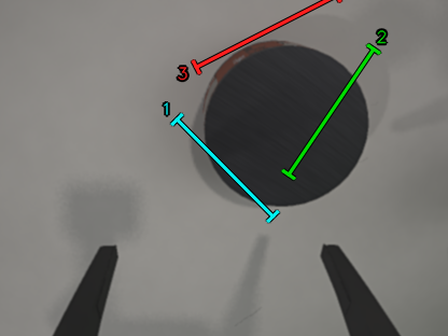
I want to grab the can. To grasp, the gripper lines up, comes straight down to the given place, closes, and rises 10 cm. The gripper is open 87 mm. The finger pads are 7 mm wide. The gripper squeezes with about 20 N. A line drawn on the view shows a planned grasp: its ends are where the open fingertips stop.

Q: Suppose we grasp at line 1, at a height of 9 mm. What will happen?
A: A finger catches its edge, and pushes it aside.
